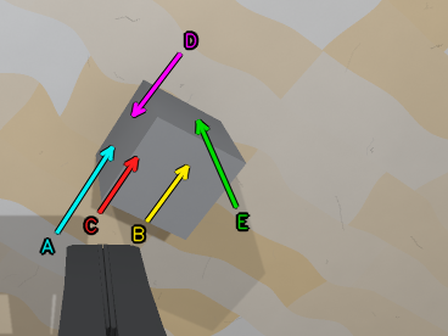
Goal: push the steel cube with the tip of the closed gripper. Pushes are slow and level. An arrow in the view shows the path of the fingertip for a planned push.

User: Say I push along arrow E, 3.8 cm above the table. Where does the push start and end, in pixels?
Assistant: From [235, 206] to [198, 121]

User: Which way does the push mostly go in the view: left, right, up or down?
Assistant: up

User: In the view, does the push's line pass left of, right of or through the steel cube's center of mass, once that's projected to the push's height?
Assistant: Right of it

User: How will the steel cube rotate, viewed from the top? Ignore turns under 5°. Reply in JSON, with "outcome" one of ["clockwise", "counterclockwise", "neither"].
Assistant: {"outcome": "counterclockwise"}
